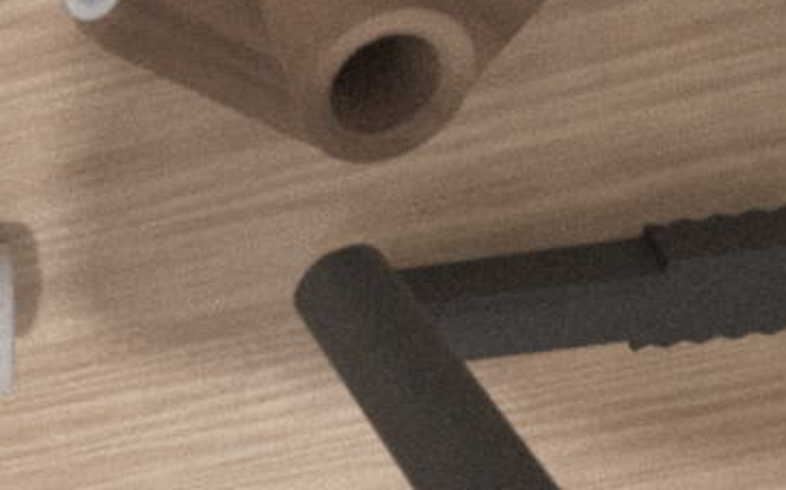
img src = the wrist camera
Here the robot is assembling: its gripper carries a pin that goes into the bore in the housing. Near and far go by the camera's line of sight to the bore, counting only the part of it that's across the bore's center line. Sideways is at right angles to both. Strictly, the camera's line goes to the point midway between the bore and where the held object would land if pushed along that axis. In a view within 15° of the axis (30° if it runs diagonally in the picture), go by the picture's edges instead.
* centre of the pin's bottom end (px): (335,278)
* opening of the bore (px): (387,90)
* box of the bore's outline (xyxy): [331, 38, 443, 139]
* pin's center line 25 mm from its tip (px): (475,478)
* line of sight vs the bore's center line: 35°
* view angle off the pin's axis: 49°
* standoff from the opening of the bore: 3.4 mm
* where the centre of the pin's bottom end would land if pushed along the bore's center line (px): (327,255)
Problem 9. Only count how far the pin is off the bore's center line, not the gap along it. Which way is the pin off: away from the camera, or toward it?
away
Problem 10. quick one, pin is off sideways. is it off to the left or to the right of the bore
to the left
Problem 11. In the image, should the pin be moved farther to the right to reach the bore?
Yes
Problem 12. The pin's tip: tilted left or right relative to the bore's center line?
left
